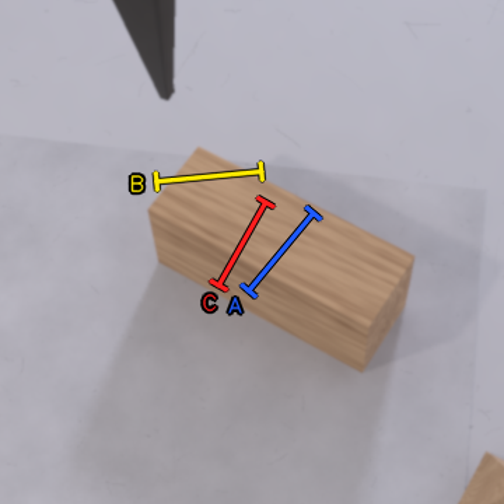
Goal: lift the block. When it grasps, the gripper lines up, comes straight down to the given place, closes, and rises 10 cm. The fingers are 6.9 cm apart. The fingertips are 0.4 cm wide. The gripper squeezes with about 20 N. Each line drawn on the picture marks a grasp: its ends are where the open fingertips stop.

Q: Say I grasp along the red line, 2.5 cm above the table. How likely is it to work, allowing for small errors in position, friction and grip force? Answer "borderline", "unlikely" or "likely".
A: likely
